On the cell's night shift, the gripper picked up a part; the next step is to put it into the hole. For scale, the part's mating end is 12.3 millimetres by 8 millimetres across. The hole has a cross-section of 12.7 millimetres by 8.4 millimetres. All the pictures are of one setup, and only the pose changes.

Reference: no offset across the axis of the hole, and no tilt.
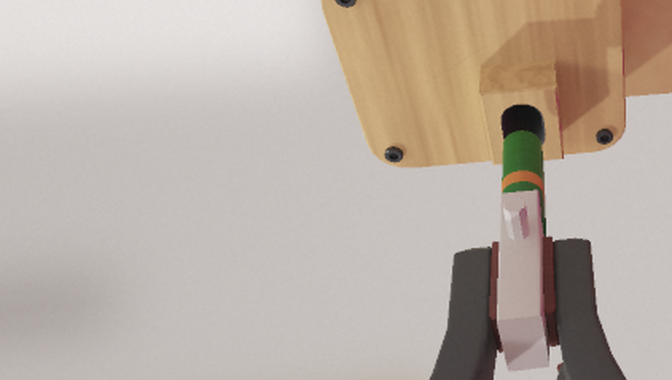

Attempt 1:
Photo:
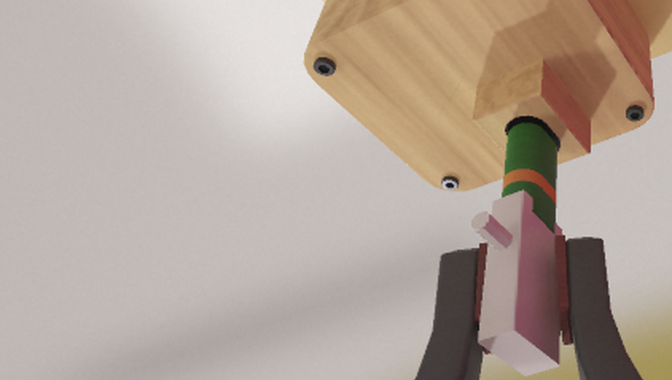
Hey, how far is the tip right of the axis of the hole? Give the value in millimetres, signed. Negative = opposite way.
0.0
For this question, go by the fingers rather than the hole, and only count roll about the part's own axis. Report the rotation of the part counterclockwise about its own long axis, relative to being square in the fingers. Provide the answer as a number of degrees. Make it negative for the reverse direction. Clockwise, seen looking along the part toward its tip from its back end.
26
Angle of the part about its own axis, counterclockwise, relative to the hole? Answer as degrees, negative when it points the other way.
0
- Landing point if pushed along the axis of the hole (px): (533, 137)

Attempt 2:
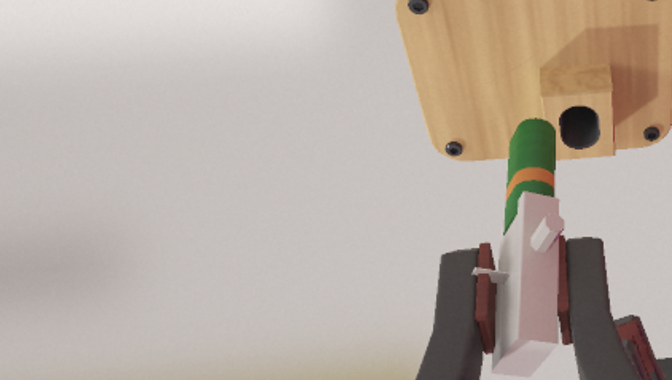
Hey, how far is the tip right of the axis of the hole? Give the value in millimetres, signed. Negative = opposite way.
-10.3
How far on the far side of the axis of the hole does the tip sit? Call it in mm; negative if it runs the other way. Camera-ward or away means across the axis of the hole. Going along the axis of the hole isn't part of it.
-11.0
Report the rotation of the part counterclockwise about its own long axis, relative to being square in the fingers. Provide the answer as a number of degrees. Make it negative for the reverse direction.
-25
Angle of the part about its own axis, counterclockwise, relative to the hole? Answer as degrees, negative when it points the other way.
-25
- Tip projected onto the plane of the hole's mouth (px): (532, 92)

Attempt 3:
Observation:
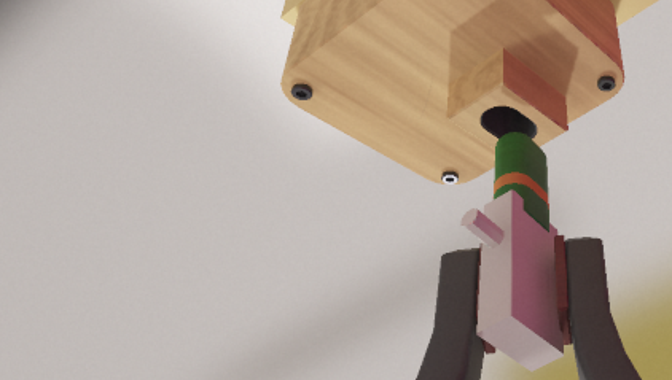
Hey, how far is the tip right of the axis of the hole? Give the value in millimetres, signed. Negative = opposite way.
2.5
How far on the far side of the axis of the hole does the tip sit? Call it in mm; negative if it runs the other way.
0.6
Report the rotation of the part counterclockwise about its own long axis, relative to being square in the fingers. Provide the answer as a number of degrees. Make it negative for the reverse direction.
31
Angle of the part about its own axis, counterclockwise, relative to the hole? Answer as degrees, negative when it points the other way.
-5
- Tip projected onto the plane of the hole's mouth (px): (520, 127)

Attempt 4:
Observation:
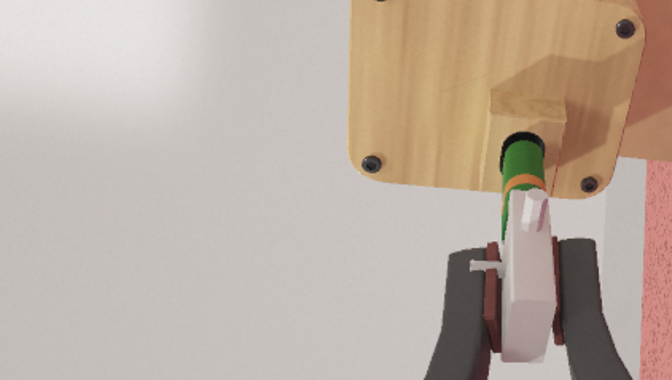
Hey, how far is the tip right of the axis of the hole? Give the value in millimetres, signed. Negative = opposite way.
0.0
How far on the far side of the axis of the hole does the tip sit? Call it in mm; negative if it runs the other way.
-0.1
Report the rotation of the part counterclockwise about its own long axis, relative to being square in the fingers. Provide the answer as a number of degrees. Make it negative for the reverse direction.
-15
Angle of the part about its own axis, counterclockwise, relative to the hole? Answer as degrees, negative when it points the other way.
0
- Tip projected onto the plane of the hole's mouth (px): (522, 157)

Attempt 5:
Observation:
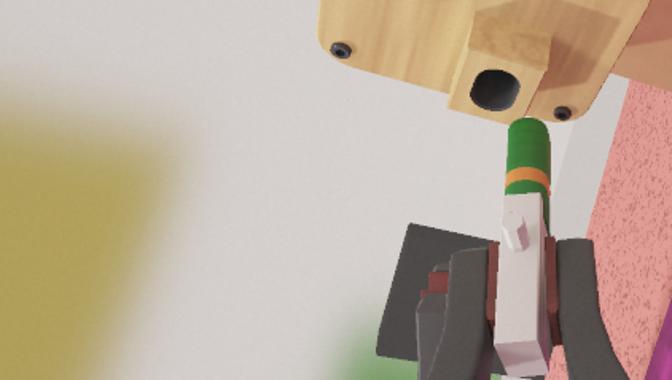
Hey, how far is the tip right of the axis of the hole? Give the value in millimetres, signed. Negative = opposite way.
8.5
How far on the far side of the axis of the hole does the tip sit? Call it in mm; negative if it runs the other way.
2.6
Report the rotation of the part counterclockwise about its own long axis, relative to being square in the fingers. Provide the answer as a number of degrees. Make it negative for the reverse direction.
3
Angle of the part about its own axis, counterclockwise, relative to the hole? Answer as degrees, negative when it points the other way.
25
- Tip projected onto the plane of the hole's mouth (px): (534, 105)

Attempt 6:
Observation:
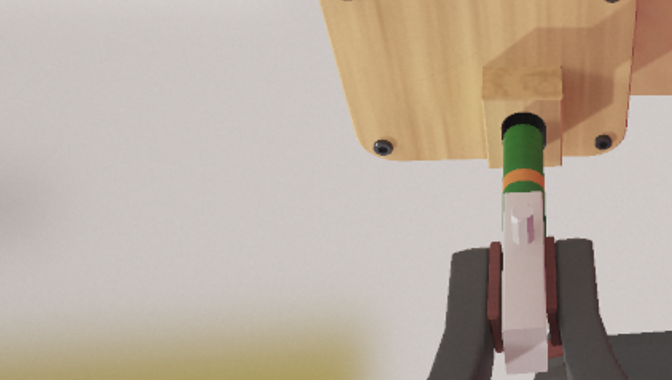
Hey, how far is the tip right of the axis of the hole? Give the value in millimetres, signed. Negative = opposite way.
-0.1
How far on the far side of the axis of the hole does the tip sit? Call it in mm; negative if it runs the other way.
0.1
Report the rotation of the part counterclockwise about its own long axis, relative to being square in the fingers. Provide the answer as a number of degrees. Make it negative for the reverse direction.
-5
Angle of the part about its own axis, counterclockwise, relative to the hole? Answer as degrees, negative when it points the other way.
0
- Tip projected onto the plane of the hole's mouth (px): (523, 135)

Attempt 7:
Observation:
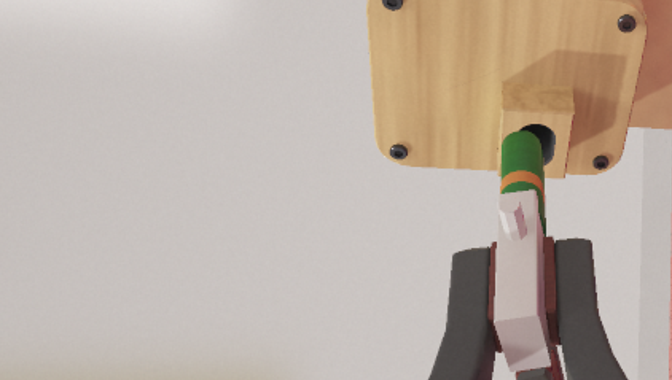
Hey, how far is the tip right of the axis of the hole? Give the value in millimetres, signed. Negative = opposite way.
-2.6
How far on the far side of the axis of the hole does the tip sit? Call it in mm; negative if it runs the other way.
-9.3
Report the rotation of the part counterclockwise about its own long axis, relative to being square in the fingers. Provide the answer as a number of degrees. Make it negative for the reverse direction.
3
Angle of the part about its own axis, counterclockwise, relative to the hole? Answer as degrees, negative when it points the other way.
14
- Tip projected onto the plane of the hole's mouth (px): (523, 114)
